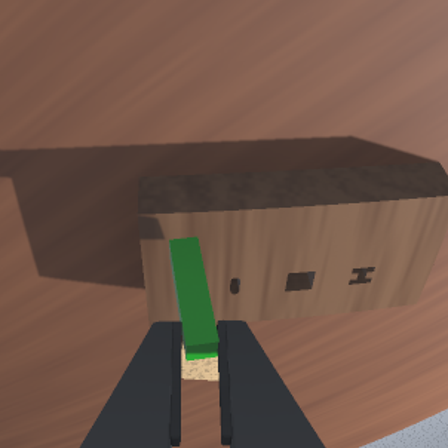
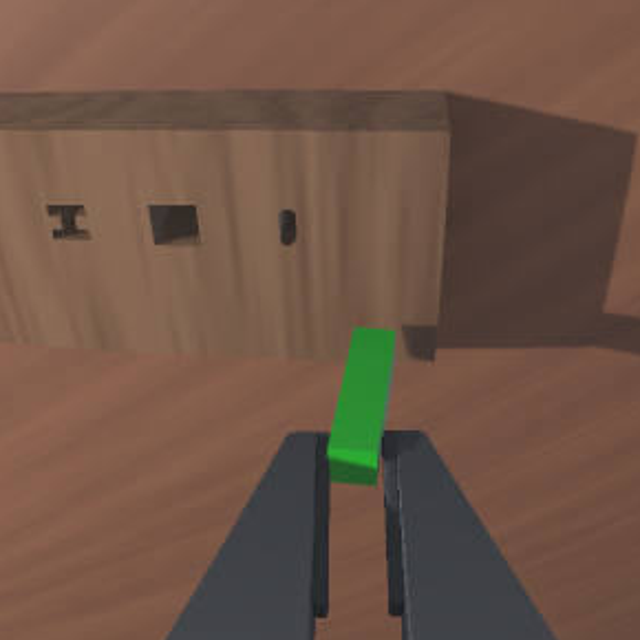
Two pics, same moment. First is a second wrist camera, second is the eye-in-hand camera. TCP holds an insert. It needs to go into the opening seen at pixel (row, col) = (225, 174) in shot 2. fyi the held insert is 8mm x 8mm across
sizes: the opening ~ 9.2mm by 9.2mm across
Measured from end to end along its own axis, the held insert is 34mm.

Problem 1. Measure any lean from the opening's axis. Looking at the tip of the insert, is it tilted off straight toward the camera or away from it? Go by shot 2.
Away

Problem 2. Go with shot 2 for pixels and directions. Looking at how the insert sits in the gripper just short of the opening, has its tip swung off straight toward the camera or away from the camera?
Its tip has swung 4° away from the camera.

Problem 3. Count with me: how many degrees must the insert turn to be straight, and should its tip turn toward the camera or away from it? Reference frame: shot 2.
4 degrees, toward the camera.

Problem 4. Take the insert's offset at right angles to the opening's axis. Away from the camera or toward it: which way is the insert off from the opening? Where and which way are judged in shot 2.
away

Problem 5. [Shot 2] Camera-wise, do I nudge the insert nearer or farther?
nearer

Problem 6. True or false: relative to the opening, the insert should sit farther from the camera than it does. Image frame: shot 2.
False

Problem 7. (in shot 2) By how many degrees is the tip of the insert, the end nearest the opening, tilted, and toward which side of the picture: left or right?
6° to the right

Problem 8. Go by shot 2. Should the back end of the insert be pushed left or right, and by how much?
Right, 6°

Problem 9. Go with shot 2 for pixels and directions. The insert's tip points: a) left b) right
b

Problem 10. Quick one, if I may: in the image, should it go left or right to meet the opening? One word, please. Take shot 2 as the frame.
left
